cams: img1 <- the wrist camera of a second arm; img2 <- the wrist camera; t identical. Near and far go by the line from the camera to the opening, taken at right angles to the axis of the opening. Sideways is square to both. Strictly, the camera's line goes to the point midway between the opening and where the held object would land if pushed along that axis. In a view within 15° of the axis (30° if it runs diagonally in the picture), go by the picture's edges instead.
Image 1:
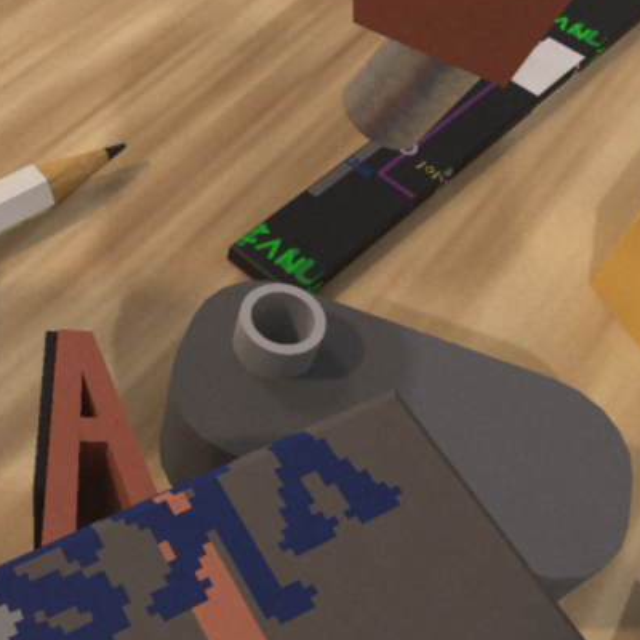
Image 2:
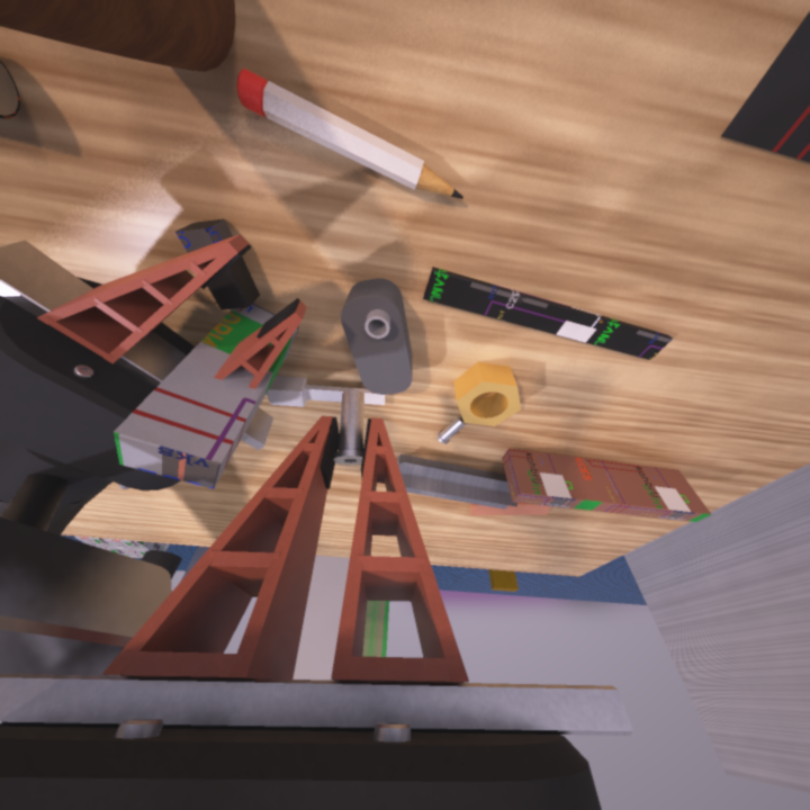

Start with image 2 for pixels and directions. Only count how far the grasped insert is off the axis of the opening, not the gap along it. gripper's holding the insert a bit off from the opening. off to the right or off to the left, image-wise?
to the left

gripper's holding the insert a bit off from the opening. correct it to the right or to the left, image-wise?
to the right

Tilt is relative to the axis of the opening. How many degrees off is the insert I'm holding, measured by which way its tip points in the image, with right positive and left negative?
-9°

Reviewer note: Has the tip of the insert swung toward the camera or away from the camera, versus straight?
The tip has swung 16° toward the camera.

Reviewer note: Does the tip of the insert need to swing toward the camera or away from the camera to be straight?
The tip needs to swing 16° away from the camera.

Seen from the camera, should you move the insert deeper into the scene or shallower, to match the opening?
Shallower
